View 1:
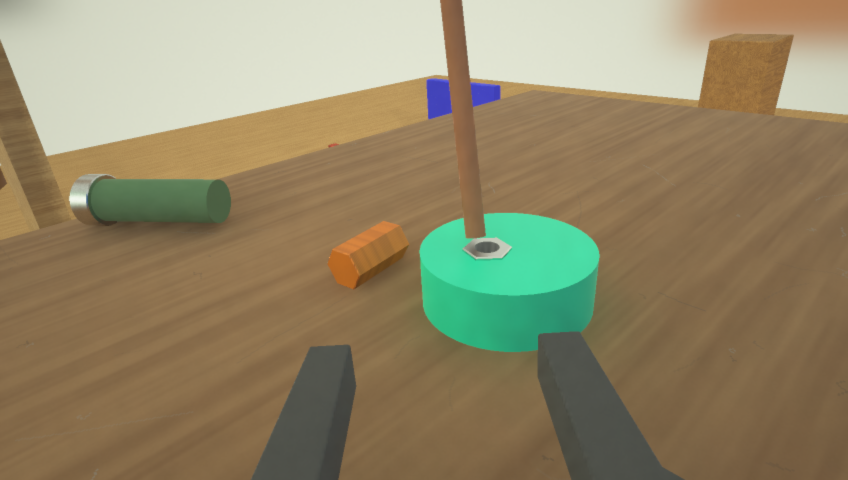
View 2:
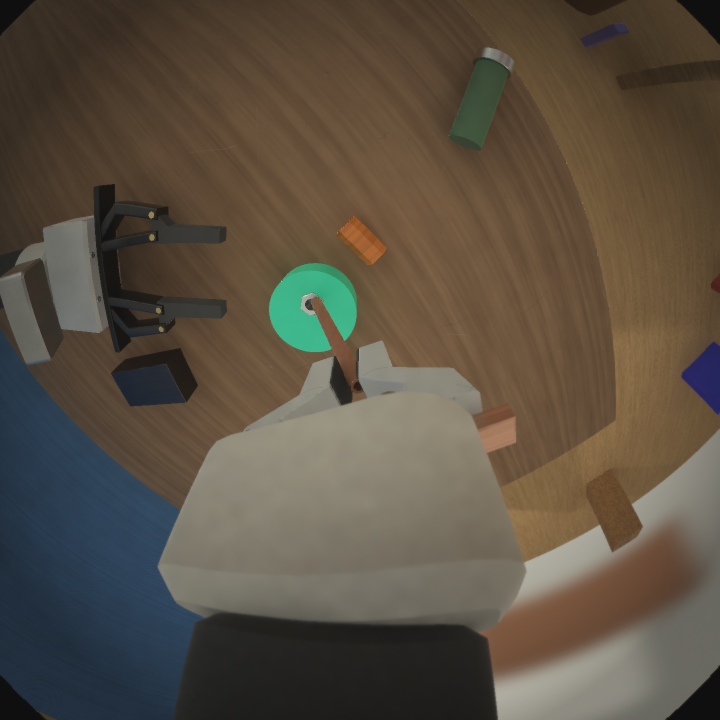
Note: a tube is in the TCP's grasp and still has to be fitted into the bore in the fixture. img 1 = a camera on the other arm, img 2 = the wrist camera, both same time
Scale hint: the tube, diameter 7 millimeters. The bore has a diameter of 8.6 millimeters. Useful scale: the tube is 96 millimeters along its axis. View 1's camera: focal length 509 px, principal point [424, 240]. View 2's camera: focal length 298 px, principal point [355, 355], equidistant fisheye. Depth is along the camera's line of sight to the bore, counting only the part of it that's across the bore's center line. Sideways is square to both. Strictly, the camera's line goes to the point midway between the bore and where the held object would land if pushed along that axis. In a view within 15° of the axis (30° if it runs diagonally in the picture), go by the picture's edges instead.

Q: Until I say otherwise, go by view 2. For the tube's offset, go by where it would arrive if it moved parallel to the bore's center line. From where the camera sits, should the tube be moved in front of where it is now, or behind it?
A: behind
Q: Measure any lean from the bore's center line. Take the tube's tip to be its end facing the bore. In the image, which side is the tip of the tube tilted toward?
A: Left
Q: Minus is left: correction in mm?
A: -2.2 mm
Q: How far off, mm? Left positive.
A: -2.2 mm
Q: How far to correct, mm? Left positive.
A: 2.2 mm
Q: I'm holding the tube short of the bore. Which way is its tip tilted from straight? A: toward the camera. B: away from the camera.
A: B
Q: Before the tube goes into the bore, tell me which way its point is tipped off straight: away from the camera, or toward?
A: Away
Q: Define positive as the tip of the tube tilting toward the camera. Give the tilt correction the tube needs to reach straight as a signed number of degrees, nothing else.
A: 8
